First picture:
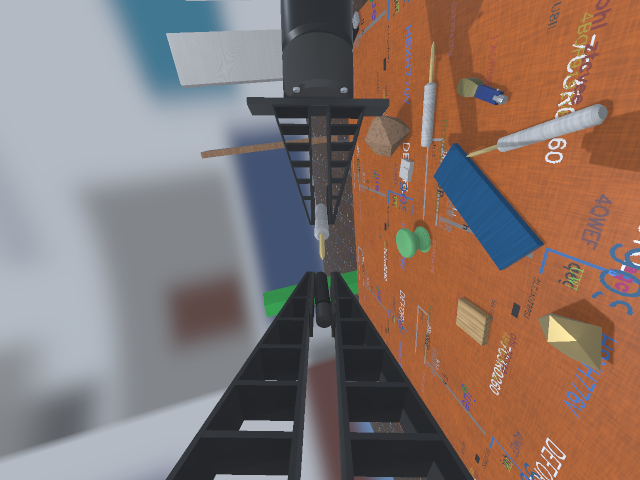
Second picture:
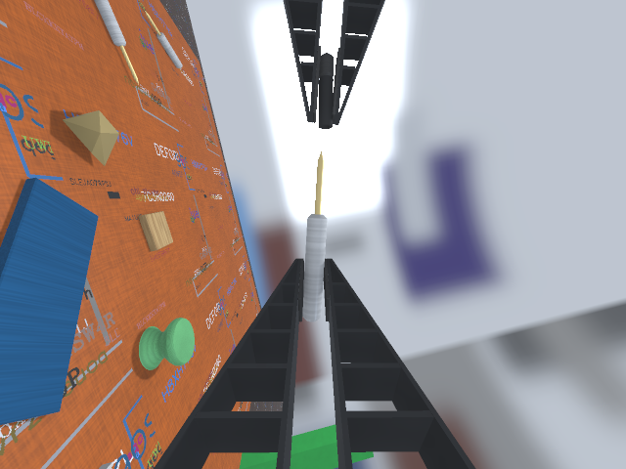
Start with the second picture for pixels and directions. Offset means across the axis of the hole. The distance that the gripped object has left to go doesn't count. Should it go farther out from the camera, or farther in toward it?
Farther out from the camera, 3.3 mm.

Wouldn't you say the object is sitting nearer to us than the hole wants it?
Yes

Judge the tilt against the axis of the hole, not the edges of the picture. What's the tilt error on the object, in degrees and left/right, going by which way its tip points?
2.6° right

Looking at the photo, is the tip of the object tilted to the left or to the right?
To the right.

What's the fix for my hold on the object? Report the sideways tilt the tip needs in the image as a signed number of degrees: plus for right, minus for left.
-2.6°

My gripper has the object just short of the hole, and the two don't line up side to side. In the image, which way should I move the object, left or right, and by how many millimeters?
Right, 1.9 mm

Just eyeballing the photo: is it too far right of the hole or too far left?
It's too far left.
